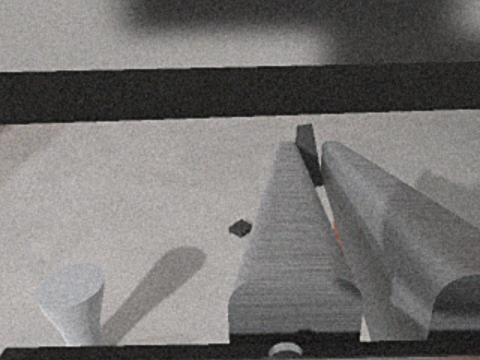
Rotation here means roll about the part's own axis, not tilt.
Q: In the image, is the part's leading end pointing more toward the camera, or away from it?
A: Away

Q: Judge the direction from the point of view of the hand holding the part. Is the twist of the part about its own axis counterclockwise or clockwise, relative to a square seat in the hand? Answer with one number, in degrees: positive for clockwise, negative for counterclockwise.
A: -12.6
